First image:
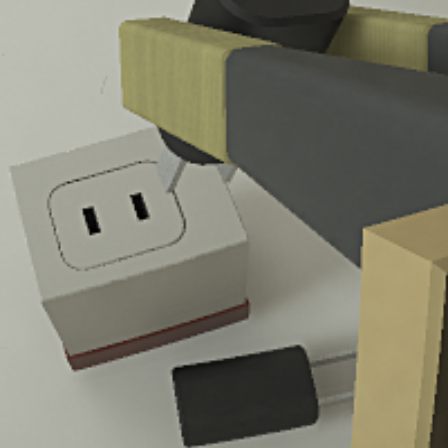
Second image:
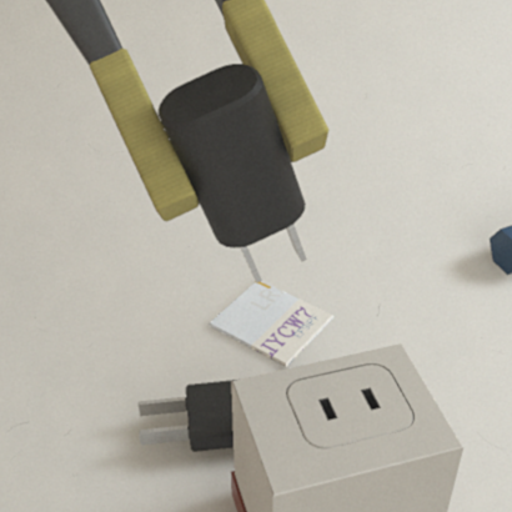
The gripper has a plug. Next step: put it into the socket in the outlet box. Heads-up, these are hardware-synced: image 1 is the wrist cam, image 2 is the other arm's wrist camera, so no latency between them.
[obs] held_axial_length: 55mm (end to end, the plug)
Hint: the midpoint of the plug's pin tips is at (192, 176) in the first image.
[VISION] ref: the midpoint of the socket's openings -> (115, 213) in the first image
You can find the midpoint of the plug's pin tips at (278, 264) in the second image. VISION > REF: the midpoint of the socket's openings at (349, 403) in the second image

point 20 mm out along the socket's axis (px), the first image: (106, 174)
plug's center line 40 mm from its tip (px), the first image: (254, 42)
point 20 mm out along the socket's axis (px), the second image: (354, 353)
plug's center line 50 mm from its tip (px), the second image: (215, 109)
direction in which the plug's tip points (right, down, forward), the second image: [0.29, 0.67, 0.68]
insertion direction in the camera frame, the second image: [0.00, 0.76, 0.65]
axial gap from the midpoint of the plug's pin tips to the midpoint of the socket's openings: 40 mm
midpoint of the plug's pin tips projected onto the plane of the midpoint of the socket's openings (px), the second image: (276, 370)
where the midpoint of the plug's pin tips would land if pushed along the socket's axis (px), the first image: (197, 256)
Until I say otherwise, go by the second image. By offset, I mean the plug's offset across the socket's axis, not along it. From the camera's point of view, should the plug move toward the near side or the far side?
Toward the near side.
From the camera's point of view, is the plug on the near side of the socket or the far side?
The far side.
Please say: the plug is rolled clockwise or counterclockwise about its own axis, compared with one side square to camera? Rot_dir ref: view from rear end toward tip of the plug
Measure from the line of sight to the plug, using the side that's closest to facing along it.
counterclockwise
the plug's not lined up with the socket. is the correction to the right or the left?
to the right
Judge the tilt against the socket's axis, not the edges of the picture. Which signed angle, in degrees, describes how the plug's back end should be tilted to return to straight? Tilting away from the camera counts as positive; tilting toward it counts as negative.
+6°
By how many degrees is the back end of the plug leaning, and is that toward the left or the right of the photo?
16°, toward the left.
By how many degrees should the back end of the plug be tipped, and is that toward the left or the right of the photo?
16°, toward the right.
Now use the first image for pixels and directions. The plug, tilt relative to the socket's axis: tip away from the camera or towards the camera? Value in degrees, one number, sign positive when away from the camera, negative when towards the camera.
-2
